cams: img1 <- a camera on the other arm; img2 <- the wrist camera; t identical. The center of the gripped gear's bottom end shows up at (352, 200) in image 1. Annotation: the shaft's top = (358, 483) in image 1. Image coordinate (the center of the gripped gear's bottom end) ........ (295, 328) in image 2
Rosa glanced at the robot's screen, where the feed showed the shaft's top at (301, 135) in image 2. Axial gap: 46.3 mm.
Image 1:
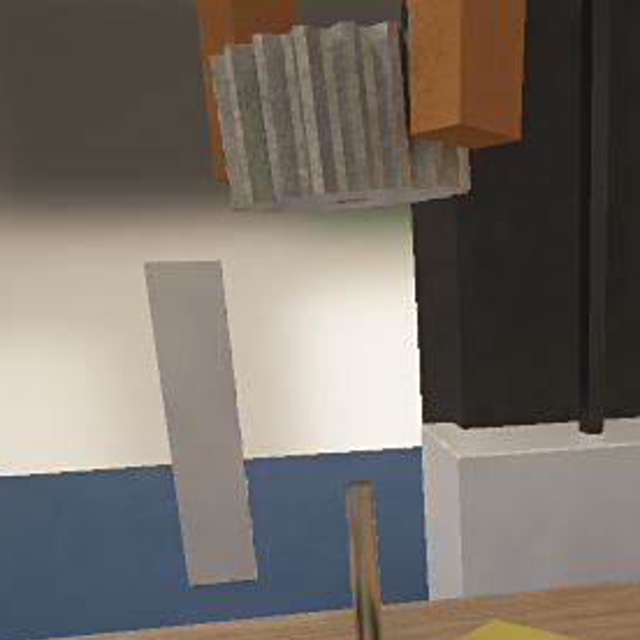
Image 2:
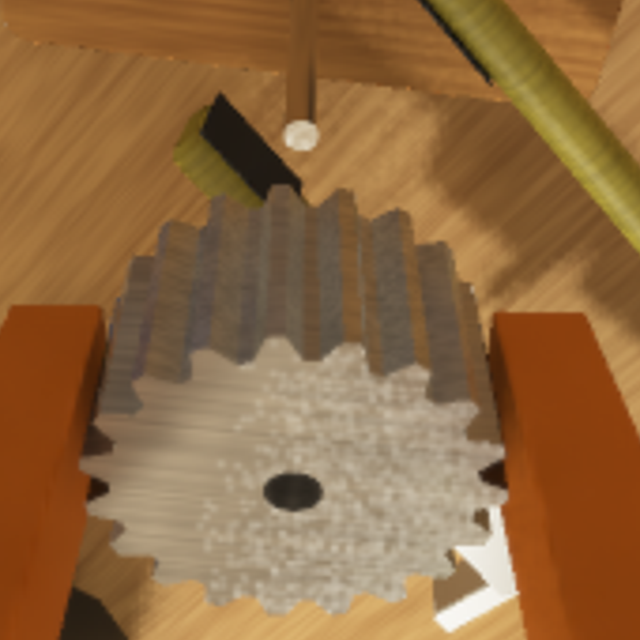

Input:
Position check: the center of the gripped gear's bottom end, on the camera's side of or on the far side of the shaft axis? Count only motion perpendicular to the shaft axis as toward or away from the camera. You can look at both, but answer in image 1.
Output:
far side
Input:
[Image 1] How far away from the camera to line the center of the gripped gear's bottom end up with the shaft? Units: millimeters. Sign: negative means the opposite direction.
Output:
-3
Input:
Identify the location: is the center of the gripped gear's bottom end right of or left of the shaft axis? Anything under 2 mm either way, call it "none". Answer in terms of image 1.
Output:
right
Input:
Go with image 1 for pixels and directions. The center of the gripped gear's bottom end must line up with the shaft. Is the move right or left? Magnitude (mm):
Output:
left, 3 mm
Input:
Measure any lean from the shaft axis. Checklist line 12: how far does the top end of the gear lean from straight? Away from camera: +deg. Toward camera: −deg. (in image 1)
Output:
-3°
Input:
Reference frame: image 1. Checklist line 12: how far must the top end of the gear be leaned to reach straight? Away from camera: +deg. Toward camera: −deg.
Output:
3°
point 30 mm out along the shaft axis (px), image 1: (344, 305)
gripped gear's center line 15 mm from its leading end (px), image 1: (340, 97)
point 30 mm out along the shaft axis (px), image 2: (298, 261)
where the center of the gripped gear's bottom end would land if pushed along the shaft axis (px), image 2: (300, 114)
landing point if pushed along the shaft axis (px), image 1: (371, 479)
